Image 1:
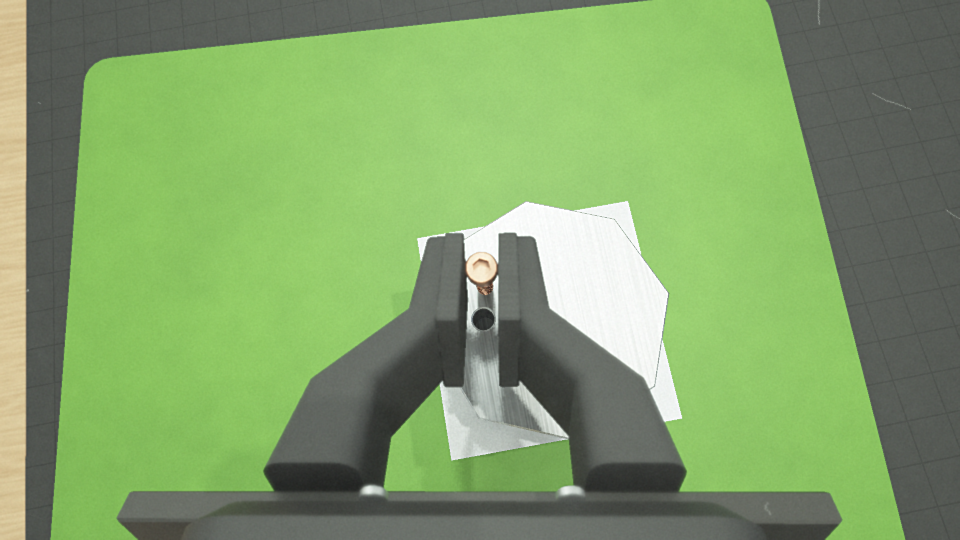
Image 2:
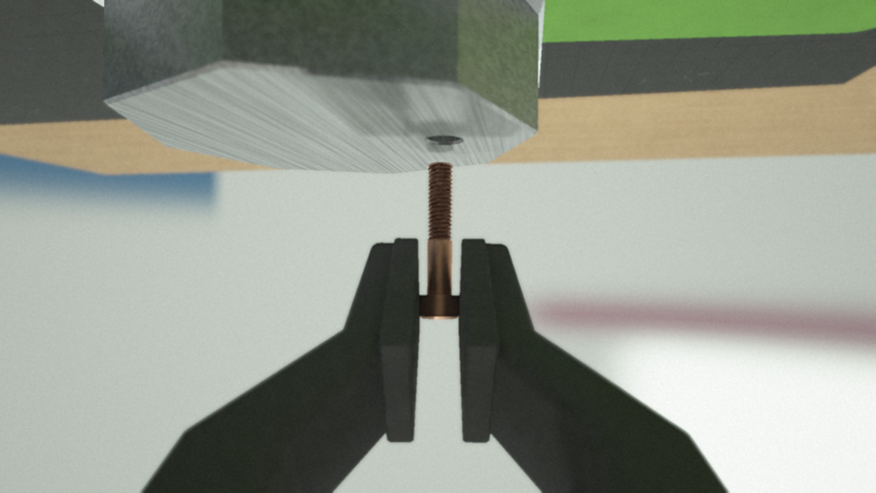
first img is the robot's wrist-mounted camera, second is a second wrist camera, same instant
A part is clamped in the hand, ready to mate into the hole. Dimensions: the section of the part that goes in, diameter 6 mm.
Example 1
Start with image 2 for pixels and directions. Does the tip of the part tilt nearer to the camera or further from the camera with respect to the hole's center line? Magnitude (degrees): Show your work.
If it were straight, the part would be seen about 79° from end-on
It's seen about 76° from end-on
Its rear end leans 79 - 76 = 3° nearer to the camera, so its tip points further from the camera
Answer: Further, 3°
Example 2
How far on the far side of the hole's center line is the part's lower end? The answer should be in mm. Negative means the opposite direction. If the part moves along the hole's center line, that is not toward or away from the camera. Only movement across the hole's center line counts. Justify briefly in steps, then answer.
Tip at (440, 164), hole at (444, 140)
Gap along the axis ≈ 3.1 mm
Pushed straight in, it lands at (440, 151)
Its miss has a component of 11.0 px further from the camera
Scale that way ≈ 1.03 px/mm
Offset = 11.0 / 1.03 = 10.7 mm
Answer: 10.7
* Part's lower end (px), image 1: (485, 286)
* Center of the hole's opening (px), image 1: (483, 319)
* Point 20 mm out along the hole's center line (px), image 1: (481, 309)
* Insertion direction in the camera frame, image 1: [0.03, 0.22, 0.97]
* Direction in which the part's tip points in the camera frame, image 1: [0.02, 0.17, 0.99]
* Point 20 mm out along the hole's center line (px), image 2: (443, 234)
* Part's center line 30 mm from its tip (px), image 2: (439, 294)
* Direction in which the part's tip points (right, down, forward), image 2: [0.01, -1.00, 0.08]
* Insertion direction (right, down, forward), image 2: [0.01, -1.00, 0.02]
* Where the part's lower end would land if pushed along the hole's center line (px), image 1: (485, 288)
